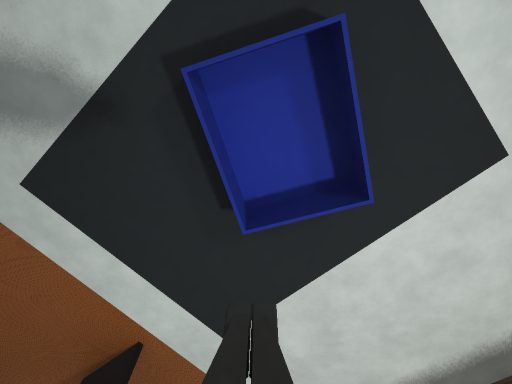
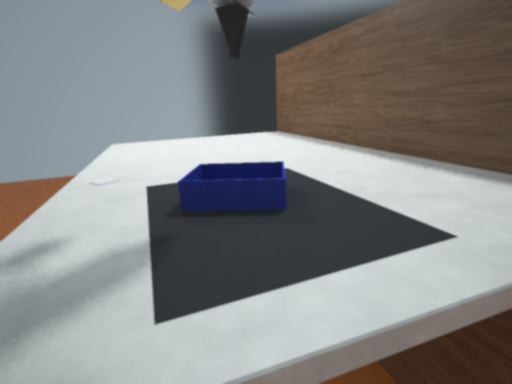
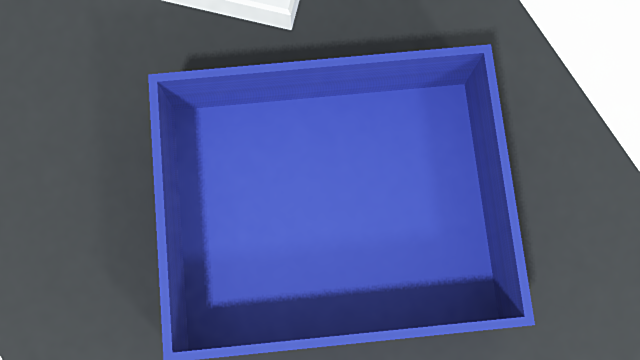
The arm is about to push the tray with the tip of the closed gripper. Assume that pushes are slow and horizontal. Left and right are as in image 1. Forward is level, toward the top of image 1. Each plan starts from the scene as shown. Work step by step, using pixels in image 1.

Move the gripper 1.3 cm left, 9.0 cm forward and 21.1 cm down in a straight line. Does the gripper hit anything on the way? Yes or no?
Path of the gripper's tip: [251, 309] to [245, 57]
Height above the table: 22.3 cm to 1.2 cm
After 21.2 cm, a finger hits the tray at [232, 56].
Answer: Yes

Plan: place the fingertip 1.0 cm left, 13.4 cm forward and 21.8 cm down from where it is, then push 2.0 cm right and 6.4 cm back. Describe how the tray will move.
Center of mass: [283, 133]
Path: [248, 1] to [269, 79]
The line of the push goes through the center of mass.
That leaves almost no lever to turn it.
Answer: It slides along with almost no turn.

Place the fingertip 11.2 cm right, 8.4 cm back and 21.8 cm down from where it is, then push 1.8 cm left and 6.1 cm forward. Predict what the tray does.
Center of mass: [283, 133]
Path: [354, 219] to [344, 170]
Looking along the push, its line passes 5.4 cm right of the center of mass.
Pushing on the right turns it counterclockwise.
Answer: It slides, and turns counterclockwise by about 10° (seen from above).
